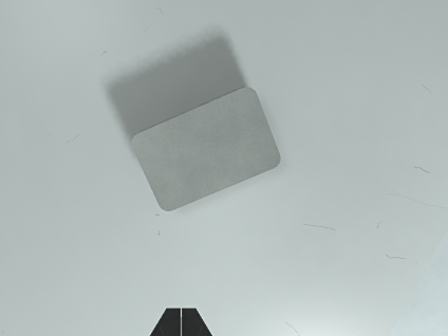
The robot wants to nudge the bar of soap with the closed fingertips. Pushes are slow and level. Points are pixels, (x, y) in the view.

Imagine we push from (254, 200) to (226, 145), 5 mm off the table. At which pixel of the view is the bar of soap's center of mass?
(205, 148)

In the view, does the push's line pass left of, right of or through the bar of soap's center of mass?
Right of it

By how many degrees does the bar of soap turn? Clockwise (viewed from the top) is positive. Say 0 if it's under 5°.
-22
